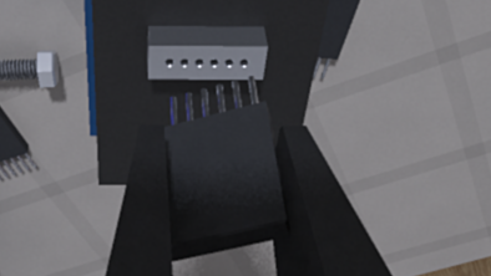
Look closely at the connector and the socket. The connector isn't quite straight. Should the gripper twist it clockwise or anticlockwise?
clockwise
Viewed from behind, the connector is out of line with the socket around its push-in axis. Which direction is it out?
Counterclockwise
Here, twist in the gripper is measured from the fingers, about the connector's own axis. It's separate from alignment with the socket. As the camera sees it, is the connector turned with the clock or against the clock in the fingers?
against
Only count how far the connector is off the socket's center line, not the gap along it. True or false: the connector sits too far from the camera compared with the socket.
False
